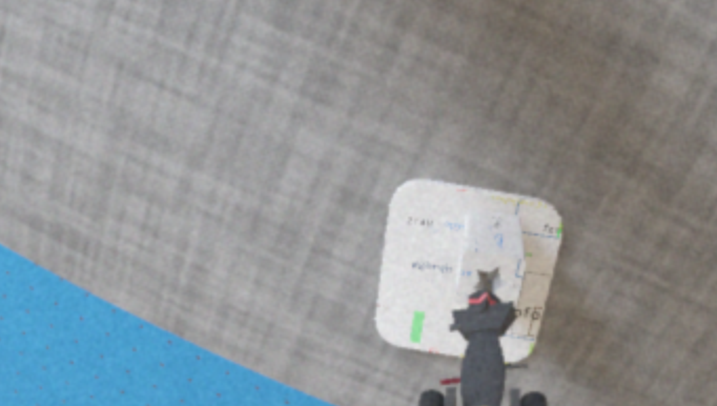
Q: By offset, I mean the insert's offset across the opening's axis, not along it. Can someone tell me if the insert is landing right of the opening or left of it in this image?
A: It's landing left of it.

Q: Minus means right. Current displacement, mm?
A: 2 mm

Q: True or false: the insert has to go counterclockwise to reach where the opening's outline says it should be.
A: False.

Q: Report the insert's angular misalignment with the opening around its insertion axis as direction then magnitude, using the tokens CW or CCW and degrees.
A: CCW 21

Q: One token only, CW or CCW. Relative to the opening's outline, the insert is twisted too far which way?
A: CCW

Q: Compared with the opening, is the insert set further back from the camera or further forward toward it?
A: Further forward

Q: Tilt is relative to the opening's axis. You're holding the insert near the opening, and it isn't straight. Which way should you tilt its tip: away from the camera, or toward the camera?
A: away

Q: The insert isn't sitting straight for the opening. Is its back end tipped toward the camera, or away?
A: Away
